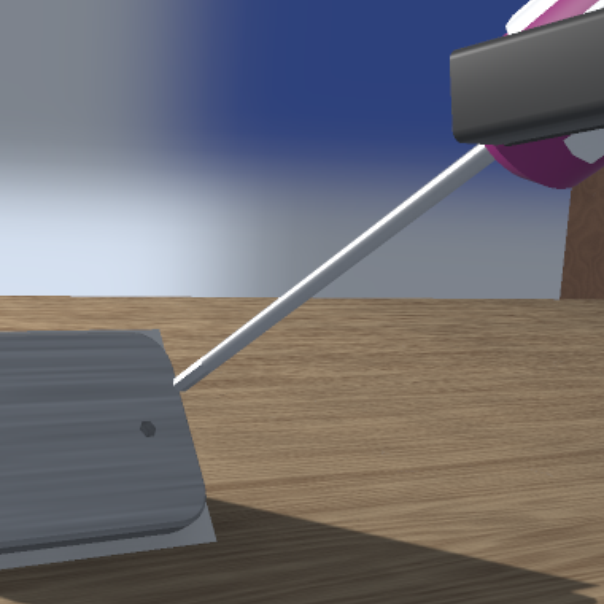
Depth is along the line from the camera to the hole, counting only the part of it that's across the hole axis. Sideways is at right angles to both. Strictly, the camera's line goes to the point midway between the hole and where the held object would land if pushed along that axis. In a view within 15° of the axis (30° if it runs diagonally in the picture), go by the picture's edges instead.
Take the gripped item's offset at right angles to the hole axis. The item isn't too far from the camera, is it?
No, it isn't.
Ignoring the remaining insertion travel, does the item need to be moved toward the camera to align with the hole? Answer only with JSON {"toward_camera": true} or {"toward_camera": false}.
{"toward_camera": false}
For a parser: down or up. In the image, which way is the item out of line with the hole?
up
